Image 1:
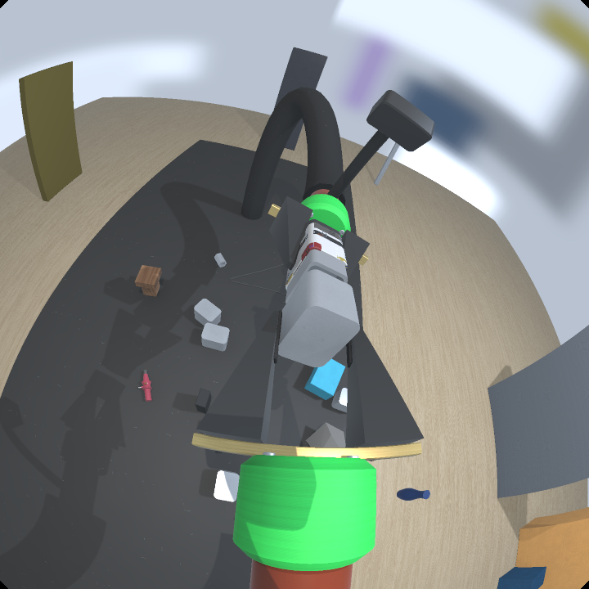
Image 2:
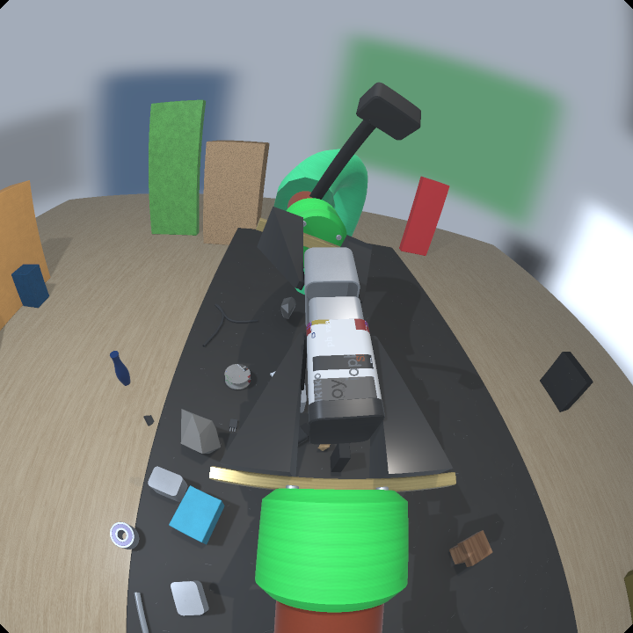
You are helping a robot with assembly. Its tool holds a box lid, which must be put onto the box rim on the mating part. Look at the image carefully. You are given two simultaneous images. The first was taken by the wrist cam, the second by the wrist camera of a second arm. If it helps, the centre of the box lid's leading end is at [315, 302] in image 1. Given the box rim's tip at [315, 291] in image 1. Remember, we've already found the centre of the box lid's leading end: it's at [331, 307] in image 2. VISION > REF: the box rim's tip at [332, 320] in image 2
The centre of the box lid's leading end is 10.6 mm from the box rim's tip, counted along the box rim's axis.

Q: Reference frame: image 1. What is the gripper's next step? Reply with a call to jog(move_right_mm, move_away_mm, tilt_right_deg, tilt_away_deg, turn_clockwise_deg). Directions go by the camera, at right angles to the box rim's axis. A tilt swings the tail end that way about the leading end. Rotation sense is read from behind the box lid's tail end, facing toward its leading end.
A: jog(0.0, -0.3, 0, 0, 0)

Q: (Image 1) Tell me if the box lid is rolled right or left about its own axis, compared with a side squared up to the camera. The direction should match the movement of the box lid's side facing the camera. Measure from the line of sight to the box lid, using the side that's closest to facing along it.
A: Right

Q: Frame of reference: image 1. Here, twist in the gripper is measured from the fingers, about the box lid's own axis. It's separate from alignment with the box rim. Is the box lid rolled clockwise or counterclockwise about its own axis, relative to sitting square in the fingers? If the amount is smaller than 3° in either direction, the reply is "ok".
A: Clockwise

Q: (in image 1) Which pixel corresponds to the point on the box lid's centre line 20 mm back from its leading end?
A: [316, 325]

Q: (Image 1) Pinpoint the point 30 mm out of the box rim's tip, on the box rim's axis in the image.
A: [316, 324]

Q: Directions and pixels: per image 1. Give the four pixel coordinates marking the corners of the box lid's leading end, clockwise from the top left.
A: [311, 265], [356, 288], [319, 331], [278, 315]

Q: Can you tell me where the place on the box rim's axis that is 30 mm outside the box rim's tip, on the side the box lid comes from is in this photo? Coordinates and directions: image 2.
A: [329, 285]

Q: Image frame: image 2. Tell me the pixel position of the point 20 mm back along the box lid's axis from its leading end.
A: [328, 284]

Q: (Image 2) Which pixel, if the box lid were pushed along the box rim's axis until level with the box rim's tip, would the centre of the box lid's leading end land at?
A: [332, 321]

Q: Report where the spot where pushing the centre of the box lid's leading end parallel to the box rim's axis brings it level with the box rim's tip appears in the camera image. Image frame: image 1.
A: [315, 291]

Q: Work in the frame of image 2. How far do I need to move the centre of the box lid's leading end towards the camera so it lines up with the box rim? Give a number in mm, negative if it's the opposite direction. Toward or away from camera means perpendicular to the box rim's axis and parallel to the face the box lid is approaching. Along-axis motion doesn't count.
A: 0.3
